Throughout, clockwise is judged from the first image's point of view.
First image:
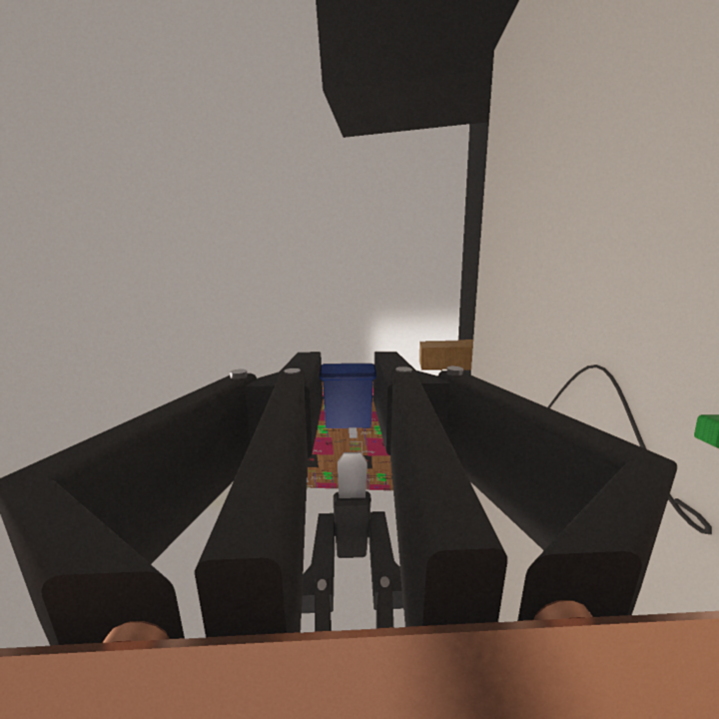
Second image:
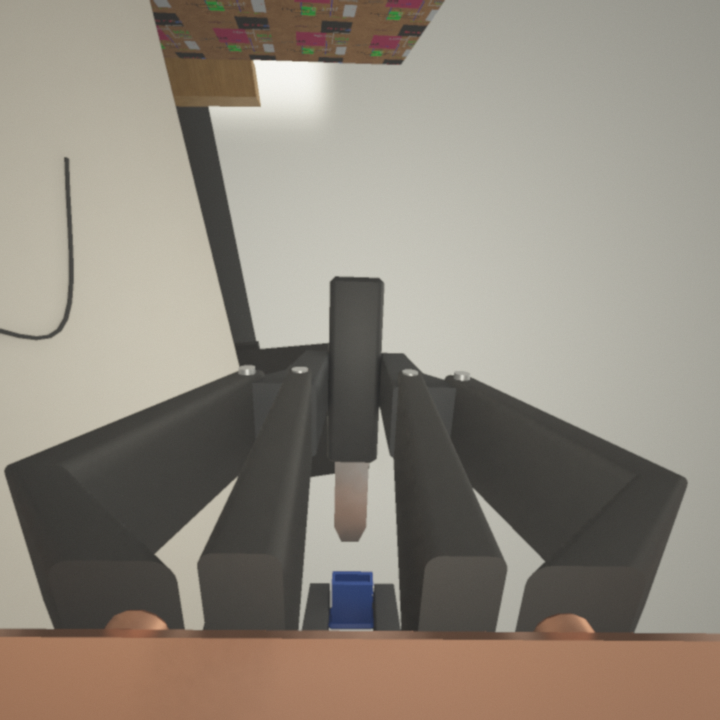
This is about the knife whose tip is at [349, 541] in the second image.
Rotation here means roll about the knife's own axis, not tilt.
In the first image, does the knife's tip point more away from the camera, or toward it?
Toward
